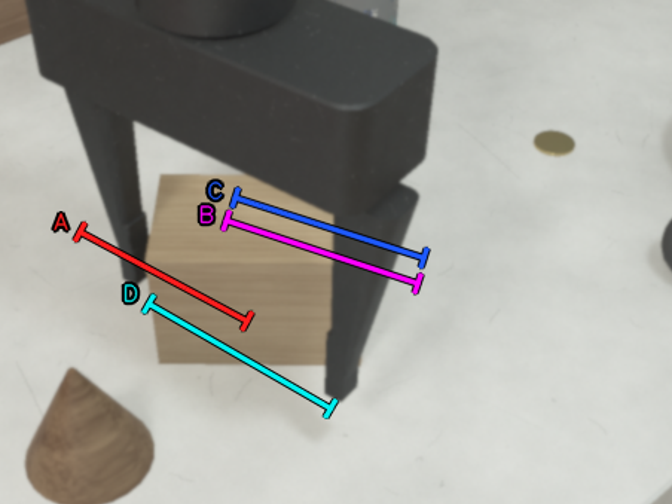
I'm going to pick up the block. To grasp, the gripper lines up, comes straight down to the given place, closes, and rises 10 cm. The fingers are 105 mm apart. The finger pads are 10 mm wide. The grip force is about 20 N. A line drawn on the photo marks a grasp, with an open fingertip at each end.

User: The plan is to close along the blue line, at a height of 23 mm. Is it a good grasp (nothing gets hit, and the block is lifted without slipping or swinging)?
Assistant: No.
